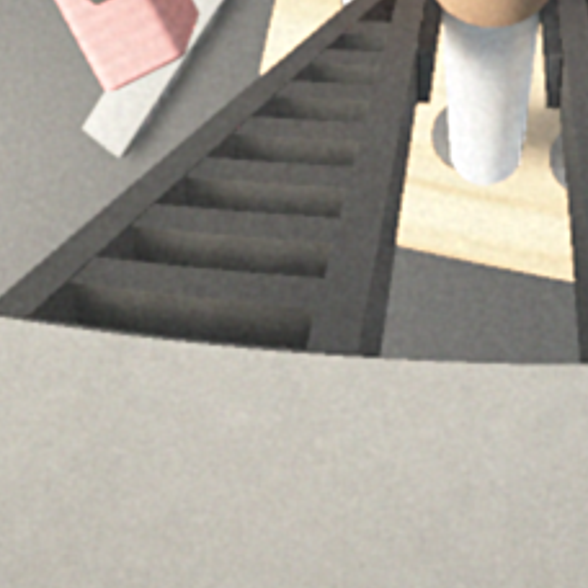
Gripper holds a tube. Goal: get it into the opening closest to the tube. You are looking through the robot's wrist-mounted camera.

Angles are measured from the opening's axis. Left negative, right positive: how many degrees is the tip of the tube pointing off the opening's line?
-2°
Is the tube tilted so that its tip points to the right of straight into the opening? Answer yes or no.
no
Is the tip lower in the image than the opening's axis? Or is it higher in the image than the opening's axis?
lower
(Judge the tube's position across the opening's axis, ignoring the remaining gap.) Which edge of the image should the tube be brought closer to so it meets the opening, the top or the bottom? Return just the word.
top
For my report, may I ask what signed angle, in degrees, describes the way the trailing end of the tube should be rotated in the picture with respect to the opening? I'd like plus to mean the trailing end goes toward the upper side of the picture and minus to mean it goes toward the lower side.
-22°
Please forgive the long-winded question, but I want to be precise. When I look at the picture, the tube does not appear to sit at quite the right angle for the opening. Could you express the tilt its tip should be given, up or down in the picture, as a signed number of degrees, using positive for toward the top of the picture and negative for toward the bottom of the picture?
+22°
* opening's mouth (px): (468, 135)
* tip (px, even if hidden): (486, 153)
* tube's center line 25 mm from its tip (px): (488, 98)
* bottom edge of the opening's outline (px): (468, 172)
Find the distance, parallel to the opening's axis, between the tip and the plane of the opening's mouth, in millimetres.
Hard to tell when looking along the axis: about 0 to 19 mm. A look from the side would settle it.
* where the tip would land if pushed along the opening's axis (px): (488, 149)
